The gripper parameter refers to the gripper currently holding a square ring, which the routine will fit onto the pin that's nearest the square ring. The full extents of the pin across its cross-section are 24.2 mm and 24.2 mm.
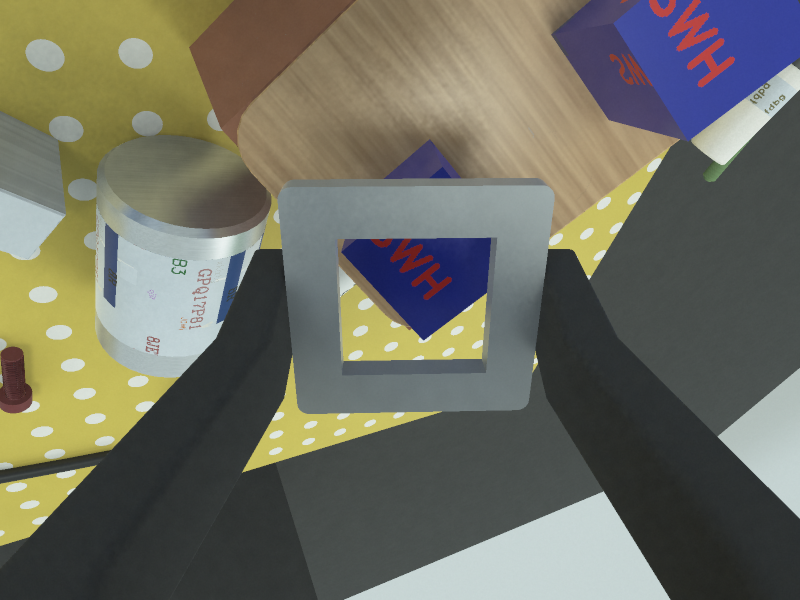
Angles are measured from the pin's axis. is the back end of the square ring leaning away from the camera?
yes
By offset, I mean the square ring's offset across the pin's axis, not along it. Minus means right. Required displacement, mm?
-4 mm
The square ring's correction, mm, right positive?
4 mm
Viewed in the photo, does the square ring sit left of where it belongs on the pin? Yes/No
Yes
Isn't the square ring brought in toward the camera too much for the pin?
No
